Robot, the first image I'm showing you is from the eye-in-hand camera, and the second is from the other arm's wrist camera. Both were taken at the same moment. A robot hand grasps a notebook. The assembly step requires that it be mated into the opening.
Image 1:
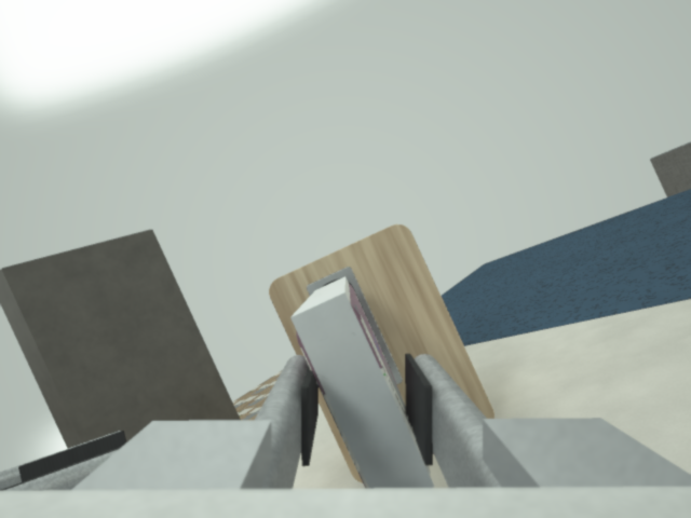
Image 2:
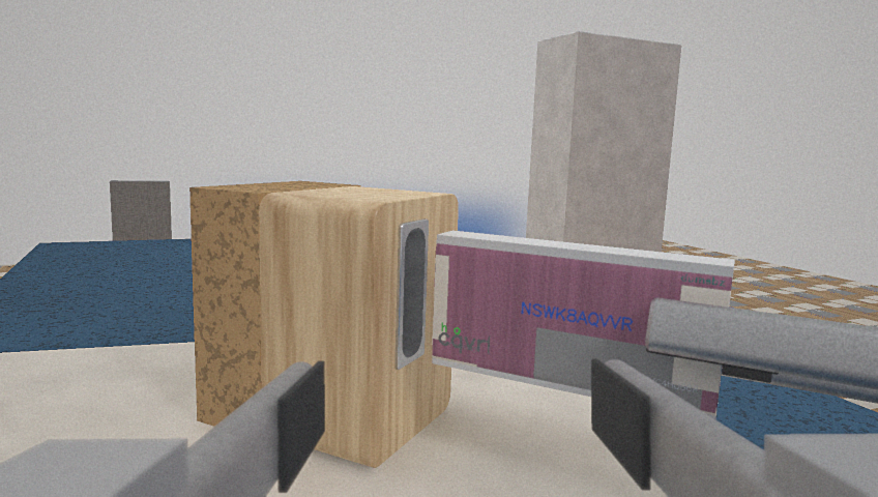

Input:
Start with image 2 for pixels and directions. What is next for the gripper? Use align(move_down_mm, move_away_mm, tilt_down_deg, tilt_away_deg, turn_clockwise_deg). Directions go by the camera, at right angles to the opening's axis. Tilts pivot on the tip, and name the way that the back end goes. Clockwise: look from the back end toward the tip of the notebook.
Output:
align(0.1, -0.3, 0, 0, 0)
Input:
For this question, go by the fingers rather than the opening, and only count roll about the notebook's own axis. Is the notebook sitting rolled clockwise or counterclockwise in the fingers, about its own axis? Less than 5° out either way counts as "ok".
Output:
Counterclockwise
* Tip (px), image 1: (355,338)
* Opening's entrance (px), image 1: (354,334)
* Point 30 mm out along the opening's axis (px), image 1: (355,344)
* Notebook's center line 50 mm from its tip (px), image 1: (358,358)
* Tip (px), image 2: (442,297)
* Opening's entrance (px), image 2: (414,293)
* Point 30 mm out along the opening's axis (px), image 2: (476,303)
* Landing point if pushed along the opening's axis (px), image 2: (414,293)
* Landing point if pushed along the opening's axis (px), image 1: (355,333)
